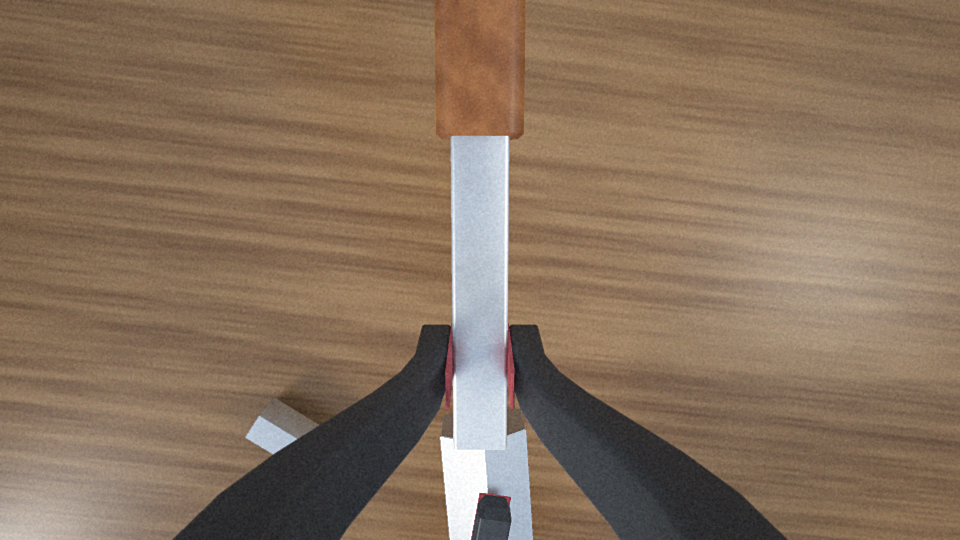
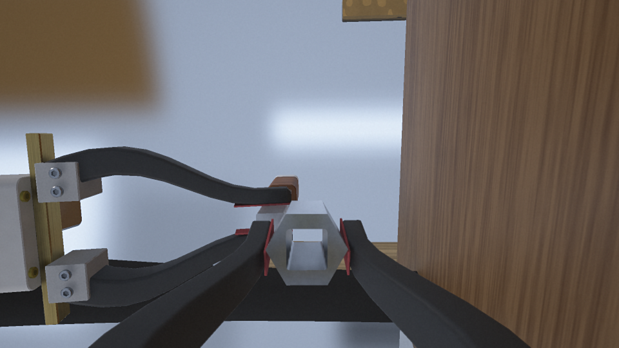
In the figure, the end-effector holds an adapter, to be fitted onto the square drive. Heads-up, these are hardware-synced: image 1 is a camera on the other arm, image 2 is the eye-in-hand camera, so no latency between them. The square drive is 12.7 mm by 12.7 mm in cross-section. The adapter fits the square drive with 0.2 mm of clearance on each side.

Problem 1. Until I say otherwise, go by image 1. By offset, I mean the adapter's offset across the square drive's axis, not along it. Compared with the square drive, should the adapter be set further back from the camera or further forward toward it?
Further forward
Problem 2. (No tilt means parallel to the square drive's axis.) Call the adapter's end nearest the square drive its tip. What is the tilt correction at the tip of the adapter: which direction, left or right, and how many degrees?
Right, 4°
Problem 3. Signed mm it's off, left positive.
-0.7 mm
